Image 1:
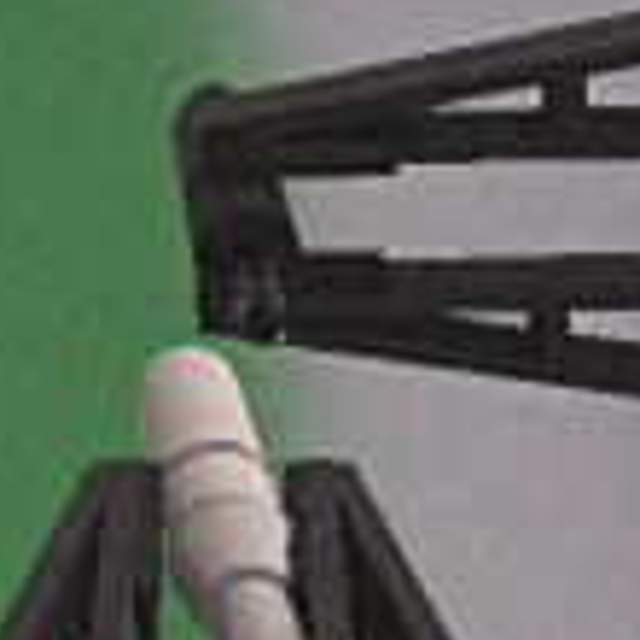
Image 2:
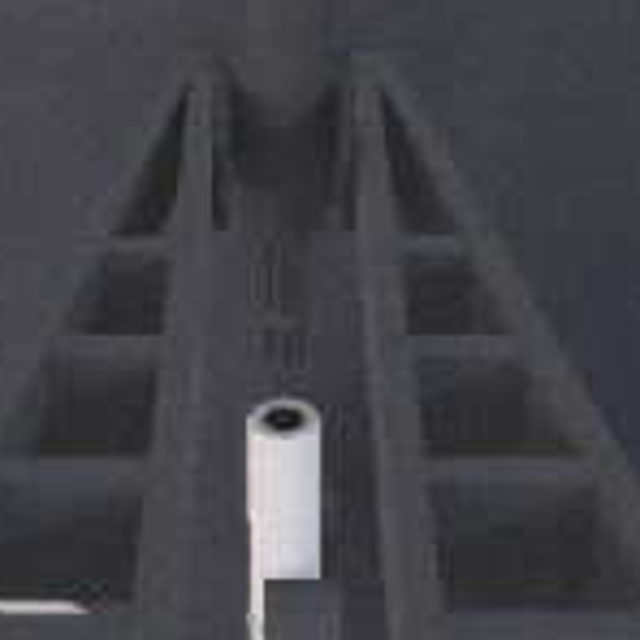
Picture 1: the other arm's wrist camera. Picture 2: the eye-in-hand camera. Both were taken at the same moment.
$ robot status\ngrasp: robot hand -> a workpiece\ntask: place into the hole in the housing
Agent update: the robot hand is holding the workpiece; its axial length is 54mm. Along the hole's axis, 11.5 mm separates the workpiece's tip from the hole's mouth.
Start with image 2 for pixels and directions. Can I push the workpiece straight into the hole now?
No. Tilt the workpiece's back end 3 degrees away from the camera, pivoting on its tip. Shift the workpiece 7.1 mm away from the camera. Then push it straight in.
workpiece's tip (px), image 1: (264, 327)
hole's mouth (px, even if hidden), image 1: (186, 393)
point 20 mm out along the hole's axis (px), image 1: (156, 286)
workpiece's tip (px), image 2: (285, 355)
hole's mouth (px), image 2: (284, 418)
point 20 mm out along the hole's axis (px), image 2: (282, 232)
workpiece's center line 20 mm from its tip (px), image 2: (284, 156)
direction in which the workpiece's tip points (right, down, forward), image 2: [0.02, 0.89, 0.46]
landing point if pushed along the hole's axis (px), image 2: (287, 463)
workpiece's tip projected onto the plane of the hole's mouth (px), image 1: (288, 391)

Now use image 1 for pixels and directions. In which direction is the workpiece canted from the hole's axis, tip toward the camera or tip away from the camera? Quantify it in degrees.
1 degree toward
